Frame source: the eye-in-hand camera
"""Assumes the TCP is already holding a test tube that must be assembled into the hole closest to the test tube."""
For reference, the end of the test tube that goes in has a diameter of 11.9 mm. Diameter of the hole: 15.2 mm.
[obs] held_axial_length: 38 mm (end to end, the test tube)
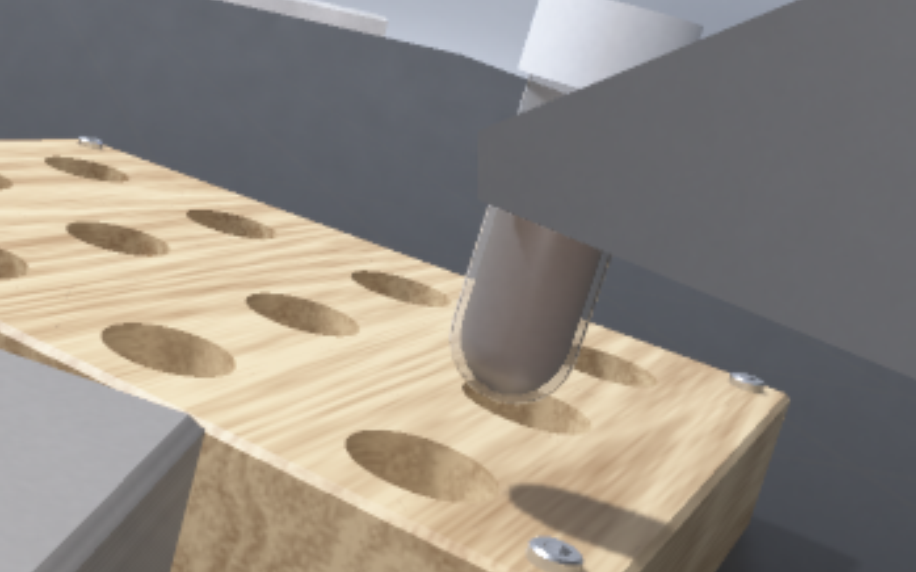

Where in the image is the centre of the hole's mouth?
(421, 464)
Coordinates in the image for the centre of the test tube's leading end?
(494, 397)
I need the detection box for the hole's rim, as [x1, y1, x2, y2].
[345, 429, 499, 502]
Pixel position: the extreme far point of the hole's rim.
(430, 439)
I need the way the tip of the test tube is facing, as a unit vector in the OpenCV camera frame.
[-0.26, 0.95, 0.17]
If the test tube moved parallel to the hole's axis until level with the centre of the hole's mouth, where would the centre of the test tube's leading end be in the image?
(471, 478)
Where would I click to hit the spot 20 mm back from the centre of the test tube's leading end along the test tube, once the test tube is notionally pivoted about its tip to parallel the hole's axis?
(553, 196)
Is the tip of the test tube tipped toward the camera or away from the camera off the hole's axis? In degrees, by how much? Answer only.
1° toward
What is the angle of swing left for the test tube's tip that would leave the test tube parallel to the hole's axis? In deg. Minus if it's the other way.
-2
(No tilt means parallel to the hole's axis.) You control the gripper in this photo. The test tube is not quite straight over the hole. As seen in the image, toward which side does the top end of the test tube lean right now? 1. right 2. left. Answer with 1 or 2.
1
